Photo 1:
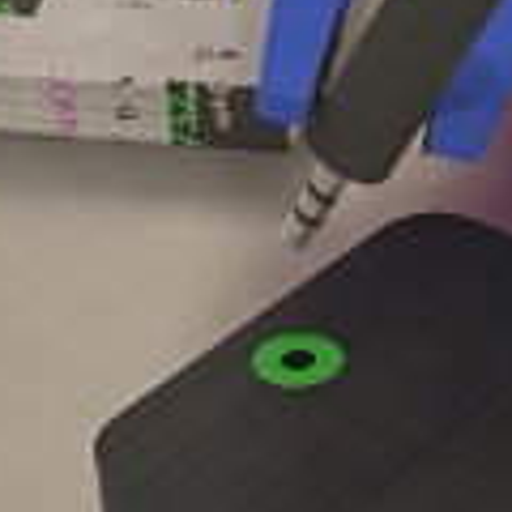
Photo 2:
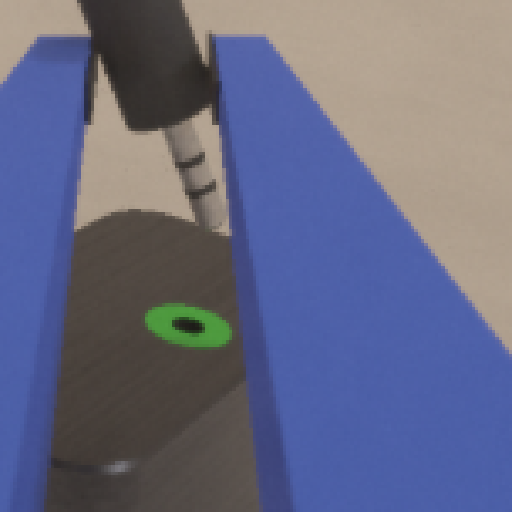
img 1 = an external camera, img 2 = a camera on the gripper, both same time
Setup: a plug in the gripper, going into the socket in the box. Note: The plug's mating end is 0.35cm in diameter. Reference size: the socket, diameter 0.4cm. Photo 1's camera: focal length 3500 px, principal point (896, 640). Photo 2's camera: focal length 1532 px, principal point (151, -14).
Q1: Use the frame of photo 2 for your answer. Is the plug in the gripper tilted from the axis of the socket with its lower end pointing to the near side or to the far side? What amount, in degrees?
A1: 5 degrees to the far side
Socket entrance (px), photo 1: (298, 360)

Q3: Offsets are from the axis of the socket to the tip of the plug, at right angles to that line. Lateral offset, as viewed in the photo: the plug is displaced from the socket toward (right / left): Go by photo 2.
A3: Right

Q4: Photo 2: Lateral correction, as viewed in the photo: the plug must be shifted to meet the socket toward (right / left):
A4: Left
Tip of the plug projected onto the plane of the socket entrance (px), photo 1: (299, 346)
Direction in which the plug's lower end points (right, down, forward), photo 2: [0.34, 0.91, 0.25]
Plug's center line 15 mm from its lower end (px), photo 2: (167, 101)
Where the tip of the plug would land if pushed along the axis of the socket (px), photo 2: (191, 337)
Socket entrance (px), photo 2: (188, 326)
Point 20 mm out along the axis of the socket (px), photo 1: (284, 207)
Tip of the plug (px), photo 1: (290, 242)

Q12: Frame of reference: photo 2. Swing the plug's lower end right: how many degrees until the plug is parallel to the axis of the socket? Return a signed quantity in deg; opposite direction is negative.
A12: -30

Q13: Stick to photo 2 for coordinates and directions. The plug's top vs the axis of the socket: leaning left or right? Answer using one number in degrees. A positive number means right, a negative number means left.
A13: -30
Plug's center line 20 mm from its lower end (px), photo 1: (373, 110)
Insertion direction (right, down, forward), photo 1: [-0.04, 0.76, 0.64]
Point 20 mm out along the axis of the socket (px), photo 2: (221, 161)
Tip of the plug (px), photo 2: (214, 224)
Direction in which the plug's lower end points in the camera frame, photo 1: [-0.53, 0.64, 0.56]

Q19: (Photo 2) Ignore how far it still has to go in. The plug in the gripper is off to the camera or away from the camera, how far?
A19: To the camera, 3 mm.

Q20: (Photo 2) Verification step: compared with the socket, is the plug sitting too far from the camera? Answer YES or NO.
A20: NO

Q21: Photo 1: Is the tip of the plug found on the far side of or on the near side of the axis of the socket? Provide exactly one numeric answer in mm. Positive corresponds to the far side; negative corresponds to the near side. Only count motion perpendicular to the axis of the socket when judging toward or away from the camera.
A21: +3

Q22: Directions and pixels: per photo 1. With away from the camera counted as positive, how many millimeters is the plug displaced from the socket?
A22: 3 mm
